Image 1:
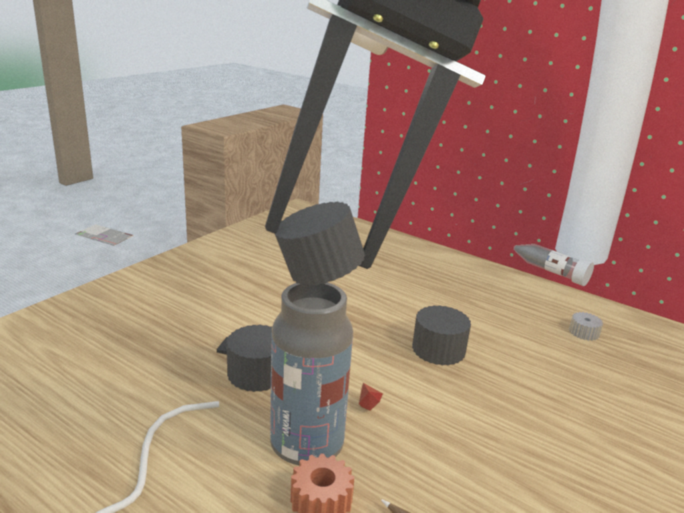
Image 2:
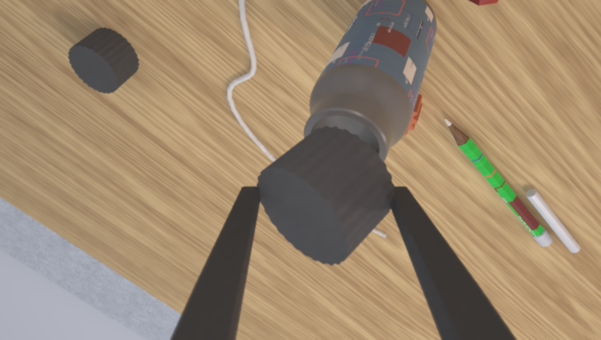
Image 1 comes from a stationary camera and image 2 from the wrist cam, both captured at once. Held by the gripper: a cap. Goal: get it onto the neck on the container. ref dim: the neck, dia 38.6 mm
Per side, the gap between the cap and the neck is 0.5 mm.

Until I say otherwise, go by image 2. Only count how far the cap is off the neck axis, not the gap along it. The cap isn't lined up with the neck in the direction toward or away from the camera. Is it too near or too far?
Too near

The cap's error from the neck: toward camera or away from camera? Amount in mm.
Toward camera, 4 mm.

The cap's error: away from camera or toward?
Toward the camera.

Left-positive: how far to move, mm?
6 mm

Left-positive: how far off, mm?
-6 mm

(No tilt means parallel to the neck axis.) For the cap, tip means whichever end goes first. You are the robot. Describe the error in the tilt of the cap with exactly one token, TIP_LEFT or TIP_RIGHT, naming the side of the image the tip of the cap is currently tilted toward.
TIP_RIGHT

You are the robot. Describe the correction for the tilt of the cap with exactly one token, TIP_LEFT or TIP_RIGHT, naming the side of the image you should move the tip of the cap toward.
TIP_LEFT

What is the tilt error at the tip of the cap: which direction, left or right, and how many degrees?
Right, 20.4°
